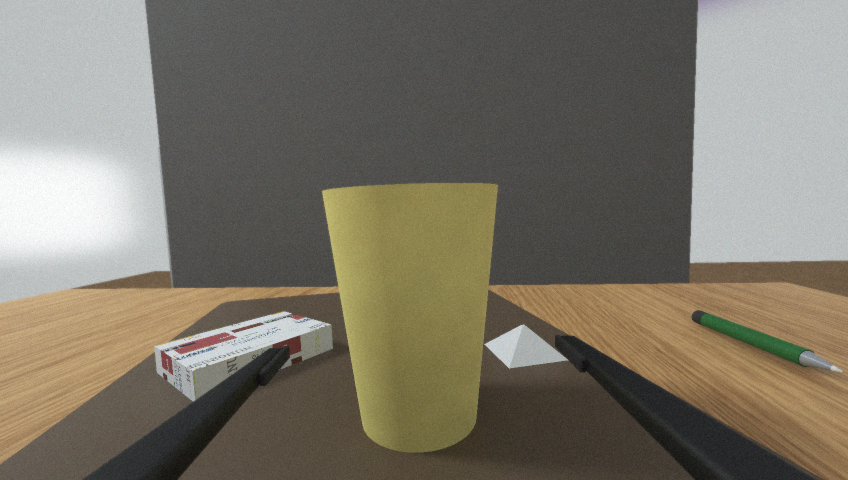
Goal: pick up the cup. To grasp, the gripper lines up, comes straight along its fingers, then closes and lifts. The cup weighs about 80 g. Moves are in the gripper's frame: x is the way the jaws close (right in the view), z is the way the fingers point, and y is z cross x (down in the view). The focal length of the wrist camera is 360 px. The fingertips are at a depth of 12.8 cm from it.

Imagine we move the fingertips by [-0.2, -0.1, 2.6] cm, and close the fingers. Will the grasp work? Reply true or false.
false

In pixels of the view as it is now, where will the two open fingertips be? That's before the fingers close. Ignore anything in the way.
[306, 325] and [526, 316]

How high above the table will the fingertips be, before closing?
5.4 cm
